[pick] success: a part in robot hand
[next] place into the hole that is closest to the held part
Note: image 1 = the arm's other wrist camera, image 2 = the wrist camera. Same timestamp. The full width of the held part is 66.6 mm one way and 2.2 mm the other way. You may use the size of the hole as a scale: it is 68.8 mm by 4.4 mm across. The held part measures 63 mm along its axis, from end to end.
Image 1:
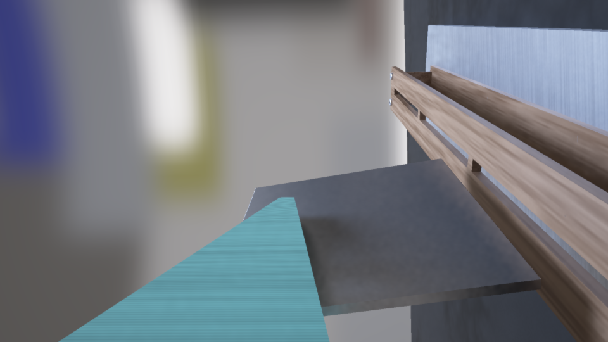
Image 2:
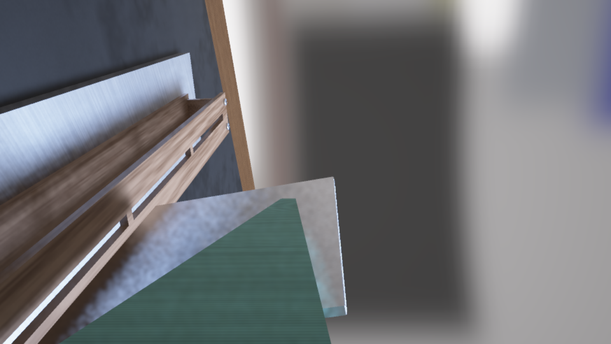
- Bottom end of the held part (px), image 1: [477, 204]
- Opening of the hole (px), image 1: [522, 213]
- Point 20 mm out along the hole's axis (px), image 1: [435, 214]
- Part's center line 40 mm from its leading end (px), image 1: [320, 227]
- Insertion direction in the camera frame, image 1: [1.00, -0.02, -0.05]
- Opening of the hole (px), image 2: [70, 282]
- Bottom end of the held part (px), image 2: [112, 260]
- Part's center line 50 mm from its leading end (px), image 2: [290, 233]
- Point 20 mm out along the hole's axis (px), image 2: [146, 281]
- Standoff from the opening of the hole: 7.5 mm
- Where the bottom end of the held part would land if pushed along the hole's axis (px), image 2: [85, 261]
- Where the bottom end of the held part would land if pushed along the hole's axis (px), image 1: [507, 204]
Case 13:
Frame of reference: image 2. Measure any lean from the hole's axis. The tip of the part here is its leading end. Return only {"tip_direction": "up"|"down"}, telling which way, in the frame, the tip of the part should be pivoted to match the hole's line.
{"tip_direction": "up"}
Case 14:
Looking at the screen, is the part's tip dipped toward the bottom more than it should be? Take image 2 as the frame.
Yes
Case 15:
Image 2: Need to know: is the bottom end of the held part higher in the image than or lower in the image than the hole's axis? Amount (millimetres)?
Higher, 5.4 mm
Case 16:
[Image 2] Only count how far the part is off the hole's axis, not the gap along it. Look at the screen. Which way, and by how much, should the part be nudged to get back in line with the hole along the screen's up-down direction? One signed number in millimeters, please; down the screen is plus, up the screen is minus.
+5.4 mm
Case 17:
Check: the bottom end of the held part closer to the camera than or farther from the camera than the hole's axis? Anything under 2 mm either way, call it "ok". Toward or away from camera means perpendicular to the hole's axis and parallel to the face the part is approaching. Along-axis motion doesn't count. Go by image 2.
Farther
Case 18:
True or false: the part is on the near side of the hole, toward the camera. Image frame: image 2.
False
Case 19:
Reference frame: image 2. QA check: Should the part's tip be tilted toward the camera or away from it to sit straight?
The tip should be tilted 4° toward the camera.
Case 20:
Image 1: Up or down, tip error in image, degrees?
Up 8°
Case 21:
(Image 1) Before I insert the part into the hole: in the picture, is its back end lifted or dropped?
Dropped
